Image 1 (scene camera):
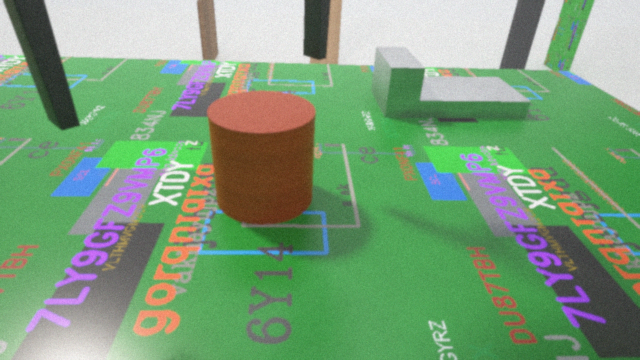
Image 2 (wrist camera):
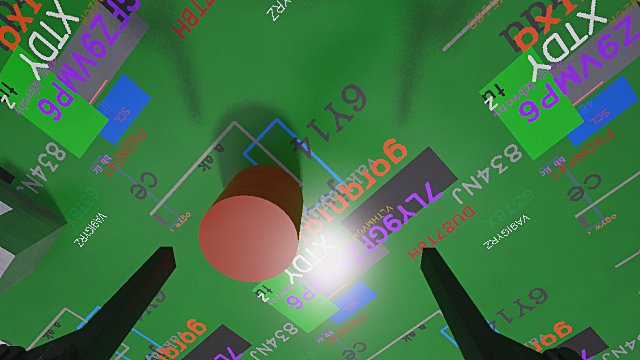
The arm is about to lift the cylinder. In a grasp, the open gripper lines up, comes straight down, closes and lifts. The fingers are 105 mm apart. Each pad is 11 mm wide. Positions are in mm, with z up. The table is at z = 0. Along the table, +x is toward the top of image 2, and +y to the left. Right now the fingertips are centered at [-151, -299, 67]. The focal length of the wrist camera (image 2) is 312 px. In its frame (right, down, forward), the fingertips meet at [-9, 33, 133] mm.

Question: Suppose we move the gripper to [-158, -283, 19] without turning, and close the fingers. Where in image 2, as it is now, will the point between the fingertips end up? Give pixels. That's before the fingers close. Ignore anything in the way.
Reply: [276, 221]

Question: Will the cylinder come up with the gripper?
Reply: Yes

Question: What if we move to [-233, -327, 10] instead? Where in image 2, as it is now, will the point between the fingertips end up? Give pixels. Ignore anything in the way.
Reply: [347, 311]

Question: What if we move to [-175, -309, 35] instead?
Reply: [321, 262]

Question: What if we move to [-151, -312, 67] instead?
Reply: [328, 257]
